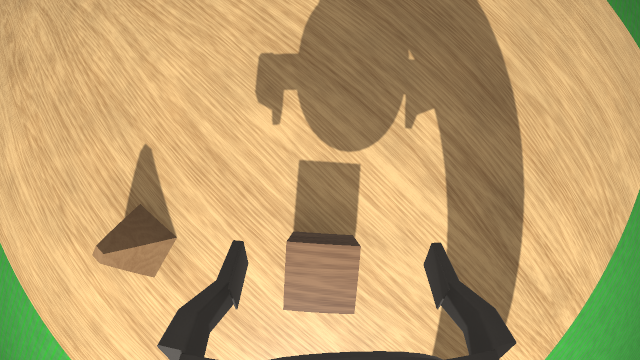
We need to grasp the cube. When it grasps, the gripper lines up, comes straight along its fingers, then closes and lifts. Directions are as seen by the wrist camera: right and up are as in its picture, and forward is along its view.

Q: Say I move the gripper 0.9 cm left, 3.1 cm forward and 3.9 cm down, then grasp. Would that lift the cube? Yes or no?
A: Yes
